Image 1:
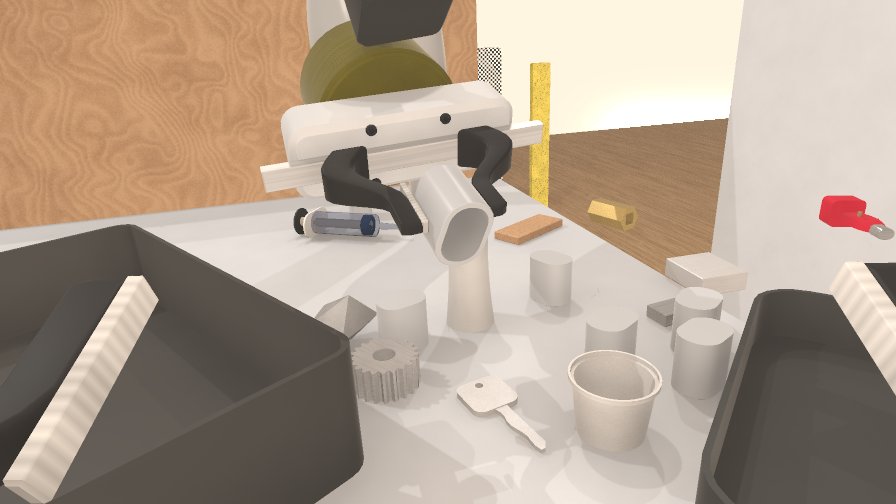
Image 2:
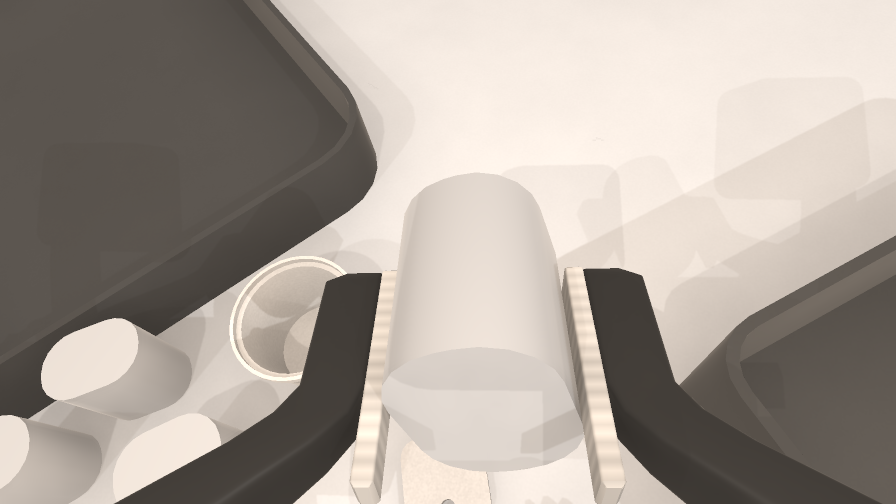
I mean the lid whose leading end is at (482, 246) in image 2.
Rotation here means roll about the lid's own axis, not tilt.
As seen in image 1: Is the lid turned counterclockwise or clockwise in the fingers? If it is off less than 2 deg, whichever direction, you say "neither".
clockwise
